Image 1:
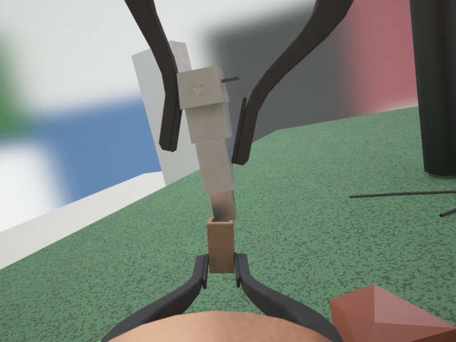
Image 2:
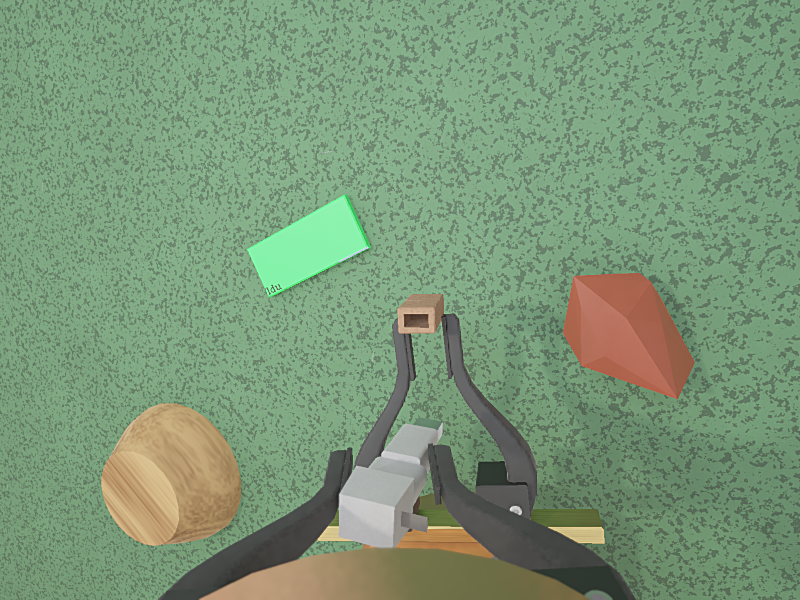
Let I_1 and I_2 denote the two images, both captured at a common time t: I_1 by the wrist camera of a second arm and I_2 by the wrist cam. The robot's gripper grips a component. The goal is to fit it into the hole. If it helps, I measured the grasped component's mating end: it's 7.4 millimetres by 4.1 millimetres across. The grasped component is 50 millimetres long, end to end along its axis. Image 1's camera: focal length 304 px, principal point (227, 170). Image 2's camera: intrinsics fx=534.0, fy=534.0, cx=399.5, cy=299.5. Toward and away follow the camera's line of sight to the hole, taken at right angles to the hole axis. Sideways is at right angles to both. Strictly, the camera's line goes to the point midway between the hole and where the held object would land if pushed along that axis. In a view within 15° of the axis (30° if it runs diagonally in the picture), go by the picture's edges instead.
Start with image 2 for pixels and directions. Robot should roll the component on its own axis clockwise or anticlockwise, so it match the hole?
anticlockwise
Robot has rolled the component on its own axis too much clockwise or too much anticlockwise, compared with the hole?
clockwise
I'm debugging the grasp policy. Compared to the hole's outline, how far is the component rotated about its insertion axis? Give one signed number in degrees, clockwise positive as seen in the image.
5°
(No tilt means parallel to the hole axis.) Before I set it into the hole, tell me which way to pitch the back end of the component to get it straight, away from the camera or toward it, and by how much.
Toward the camera by 3°
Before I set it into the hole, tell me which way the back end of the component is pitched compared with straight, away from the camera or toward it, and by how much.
Away from the camera by 3°
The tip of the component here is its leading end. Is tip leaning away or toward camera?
toward
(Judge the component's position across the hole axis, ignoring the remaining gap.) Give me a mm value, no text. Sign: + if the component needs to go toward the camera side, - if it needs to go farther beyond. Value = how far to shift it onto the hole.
23.6
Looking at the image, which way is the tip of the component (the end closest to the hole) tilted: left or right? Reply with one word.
right
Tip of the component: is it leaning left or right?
Right.
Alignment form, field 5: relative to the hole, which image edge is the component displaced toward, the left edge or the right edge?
Right edge
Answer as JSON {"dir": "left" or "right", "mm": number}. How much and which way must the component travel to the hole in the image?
{"dir": "left", "mm": 17.4}
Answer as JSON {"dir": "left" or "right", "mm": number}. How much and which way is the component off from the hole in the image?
{"dir": "right", "mm": 17.4}
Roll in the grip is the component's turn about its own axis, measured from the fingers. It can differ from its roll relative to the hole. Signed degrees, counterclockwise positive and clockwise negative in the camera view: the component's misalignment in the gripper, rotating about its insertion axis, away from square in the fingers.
-5°
